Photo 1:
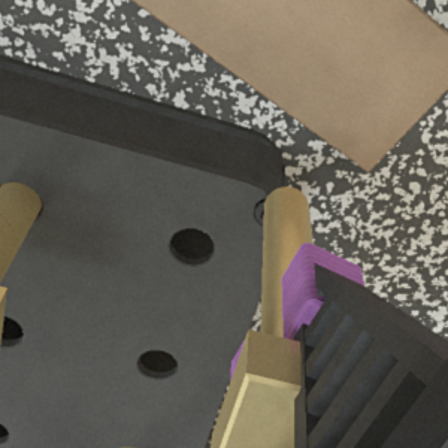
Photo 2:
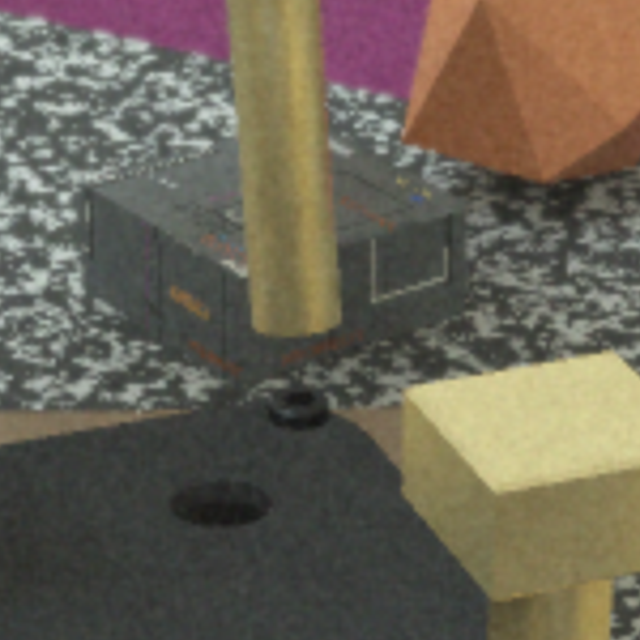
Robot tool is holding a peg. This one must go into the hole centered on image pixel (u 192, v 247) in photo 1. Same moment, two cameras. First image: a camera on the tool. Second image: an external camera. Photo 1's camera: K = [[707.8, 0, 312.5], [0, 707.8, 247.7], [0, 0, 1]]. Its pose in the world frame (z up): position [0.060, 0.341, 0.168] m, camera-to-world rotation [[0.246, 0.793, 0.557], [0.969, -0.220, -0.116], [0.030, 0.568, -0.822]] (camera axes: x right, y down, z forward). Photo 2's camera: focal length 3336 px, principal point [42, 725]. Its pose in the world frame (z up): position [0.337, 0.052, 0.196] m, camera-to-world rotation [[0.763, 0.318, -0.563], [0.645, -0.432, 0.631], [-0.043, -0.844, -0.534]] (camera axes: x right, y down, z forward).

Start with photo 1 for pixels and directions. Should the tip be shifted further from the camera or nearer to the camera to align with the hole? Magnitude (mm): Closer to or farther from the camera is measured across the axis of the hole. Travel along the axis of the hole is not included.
19 mm further
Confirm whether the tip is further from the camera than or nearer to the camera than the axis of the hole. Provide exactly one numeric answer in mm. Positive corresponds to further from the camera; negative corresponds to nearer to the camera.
-19
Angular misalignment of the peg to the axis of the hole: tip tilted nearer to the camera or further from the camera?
further
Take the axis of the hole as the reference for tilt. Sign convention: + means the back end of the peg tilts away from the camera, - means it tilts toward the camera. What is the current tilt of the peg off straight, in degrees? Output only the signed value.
-8
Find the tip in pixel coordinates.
[286, 207]
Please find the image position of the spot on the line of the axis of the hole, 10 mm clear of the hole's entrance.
[187, 272]
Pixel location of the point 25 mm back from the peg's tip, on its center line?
[289, 262]
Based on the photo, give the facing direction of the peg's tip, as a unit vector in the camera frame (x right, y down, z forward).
[-0.05, -0.45, 0.89]
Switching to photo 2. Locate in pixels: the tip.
[296, 321]
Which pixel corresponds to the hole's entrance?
[222, 501]
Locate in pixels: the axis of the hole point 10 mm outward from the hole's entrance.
[220, 416]
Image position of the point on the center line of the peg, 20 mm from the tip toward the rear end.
[283, 144]
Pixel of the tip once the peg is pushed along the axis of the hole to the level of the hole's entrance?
[296, 386]
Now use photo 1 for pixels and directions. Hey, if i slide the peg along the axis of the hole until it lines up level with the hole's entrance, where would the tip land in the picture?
[286, 189]
